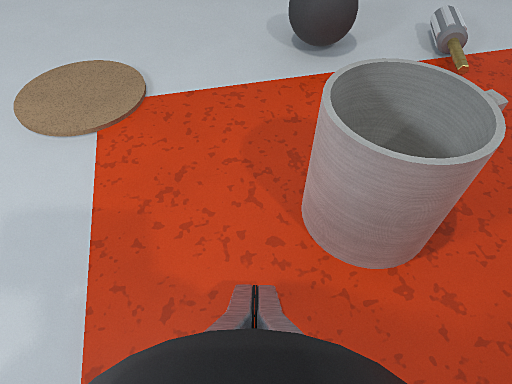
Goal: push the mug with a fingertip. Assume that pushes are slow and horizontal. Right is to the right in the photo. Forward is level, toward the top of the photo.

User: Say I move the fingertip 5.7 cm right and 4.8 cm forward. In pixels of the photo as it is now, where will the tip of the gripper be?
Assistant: (354, 215)

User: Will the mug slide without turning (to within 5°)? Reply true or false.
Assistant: true

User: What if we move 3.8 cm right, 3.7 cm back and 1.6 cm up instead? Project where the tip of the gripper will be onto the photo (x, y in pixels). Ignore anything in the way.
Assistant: (356, 373)

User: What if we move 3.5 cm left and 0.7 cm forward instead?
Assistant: (184, 281)

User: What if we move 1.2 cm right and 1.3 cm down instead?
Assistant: (279, 306)

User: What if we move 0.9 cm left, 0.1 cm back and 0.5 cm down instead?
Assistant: (235, 303)

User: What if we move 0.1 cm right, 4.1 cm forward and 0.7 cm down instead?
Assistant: (256, 233)
